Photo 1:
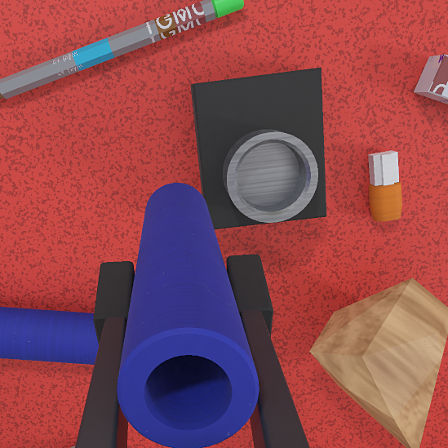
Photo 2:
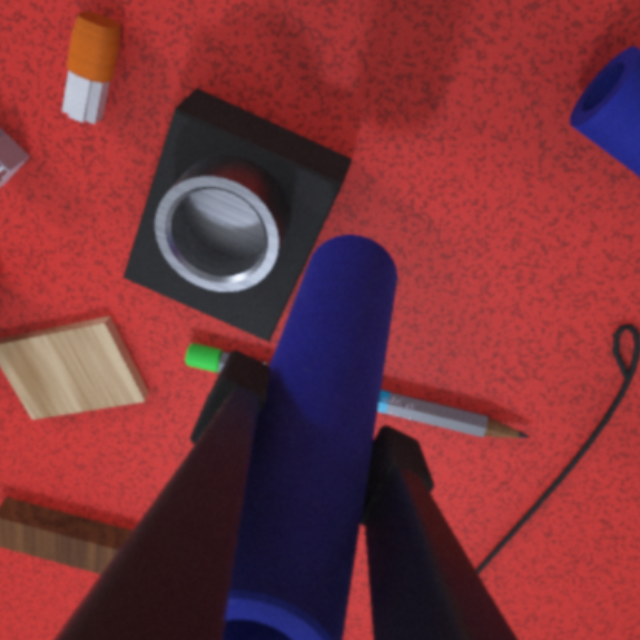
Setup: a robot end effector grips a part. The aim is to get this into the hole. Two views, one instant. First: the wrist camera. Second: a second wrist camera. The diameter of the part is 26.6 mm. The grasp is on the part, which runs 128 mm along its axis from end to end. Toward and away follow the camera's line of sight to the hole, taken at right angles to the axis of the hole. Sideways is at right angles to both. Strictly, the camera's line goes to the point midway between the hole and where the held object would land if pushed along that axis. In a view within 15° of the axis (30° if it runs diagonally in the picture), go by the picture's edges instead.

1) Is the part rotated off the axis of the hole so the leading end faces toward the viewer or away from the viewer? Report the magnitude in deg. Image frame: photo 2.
away, 2 deg

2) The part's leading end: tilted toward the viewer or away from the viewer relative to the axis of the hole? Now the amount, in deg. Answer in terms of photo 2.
away, 2 deg

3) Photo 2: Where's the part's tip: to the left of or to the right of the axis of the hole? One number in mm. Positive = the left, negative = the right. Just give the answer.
-41.8

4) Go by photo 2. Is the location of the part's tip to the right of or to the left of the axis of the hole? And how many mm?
right, 41.8 mm
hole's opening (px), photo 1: [272, 178]
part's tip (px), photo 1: [176, 213]
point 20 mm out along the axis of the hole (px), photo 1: [282, 186]
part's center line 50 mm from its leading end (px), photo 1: [179, 253]
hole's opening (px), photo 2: [216, 236]
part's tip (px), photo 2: [352, 276]
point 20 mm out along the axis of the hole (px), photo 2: [196, 267]
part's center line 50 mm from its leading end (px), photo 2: [327, 370]
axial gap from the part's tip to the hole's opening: 4.5 mm
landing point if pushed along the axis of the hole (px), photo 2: [354, 268]
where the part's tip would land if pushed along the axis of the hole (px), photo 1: [176, 211]
